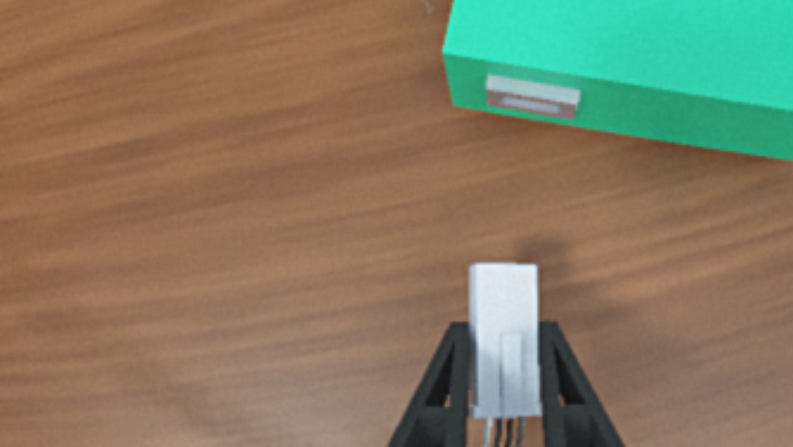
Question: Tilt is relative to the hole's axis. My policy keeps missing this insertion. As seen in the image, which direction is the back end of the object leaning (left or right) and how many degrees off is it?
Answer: Right, 11 degrees

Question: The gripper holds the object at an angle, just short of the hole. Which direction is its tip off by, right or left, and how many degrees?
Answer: Left, 11 degrees

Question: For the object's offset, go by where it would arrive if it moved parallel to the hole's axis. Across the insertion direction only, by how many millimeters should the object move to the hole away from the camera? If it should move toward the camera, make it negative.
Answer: +4 mm
